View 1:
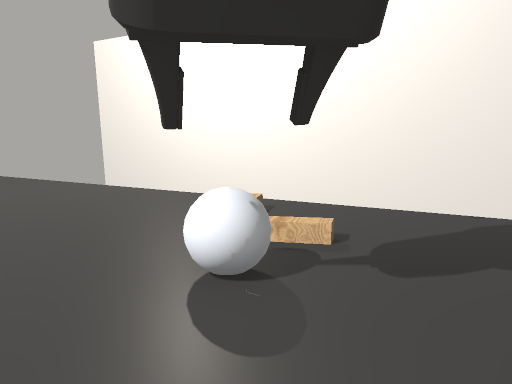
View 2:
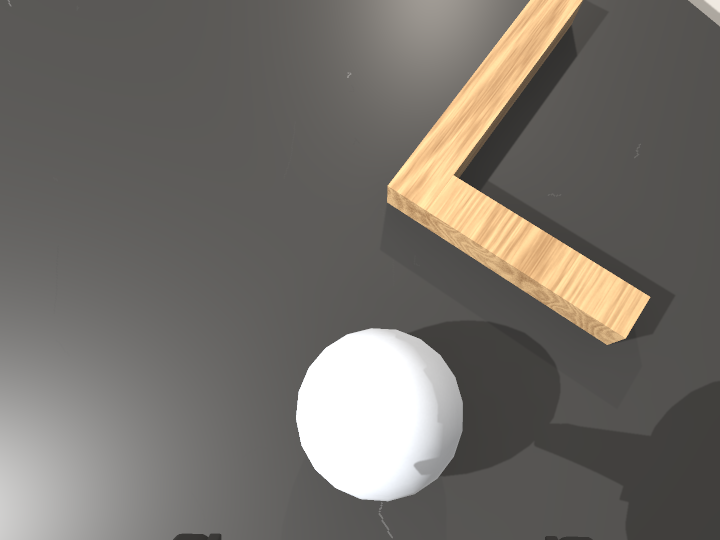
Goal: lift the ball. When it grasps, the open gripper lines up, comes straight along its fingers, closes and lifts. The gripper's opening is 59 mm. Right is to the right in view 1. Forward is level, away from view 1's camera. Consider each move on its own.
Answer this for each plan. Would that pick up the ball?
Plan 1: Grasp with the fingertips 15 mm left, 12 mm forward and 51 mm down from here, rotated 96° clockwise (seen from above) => No.
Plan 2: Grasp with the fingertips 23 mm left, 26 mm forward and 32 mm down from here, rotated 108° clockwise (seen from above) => No.
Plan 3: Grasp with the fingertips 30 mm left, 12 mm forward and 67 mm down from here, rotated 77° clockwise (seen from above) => No.
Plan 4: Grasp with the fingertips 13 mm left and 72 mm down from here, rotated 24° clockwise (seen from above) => No.
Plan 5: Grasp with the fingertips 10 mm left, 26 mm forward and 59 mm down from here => Yes.
